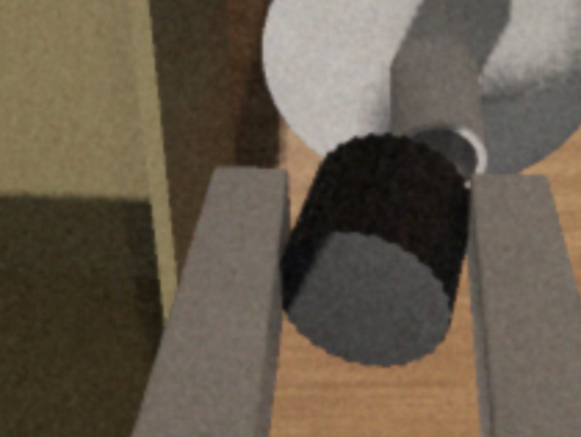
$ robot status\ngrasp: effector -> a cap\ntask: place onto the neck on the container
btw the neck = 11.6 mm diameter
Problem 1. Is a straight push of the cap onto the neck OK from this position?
Not yet. Tilt the cap's rear end 11° right, pivoting on its leading end. Move the cap 5 mm right and 5 mm away from the camera. Then guide it straight on.
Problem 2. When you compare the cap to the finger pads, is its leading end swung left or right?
right
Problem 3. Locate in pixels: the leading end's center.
(392, 198)
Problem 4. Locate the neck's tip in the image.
(437, 160)
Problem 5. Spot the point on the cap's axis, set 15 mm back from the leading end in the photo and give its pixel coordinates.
(362, 297)
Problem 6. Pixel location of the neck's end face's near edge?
(437, 121)
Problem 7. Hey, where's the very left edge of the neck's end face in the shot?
(388, 161)
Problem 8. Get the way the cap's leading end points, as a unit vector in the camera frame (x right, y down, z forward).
[0.28, -0.48, 0.83]
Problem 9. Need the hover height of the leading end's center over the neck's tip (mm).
13 mm
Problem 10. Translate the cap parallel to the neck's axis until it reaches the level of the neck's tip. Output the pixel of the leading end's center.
(392, 126)
